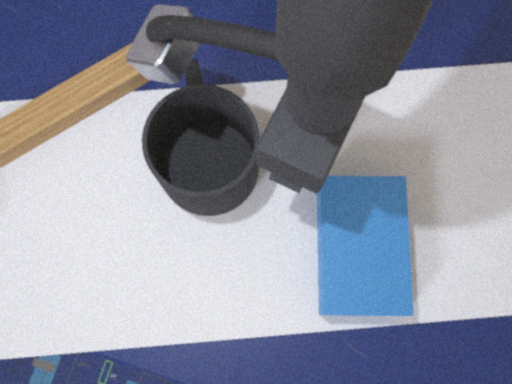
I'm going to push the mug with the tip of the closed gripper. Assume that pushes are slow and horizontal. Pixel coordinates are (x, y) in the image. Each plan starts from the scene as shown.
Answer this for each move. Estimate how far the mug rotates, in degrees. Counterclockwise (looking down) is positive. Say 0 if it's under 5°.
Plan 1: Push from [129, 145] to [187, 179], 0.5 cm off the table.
15
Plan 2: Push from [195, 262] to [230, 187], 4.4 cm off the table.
21
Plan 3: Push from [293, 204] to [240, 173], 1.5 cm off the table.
0
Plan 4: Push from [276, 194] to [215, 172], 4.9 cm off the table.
-8
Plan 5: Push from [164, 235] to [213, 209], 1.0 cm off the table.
25
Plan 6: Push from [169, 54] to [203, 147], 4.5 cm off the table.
0
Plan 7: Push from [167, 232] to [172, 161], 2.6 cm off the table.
-22
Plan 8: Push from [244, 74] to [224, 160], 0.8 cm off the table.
-16
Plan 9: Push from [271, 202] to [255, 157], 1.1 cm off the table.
17
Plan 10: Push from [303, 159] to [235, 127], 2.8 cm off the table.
19
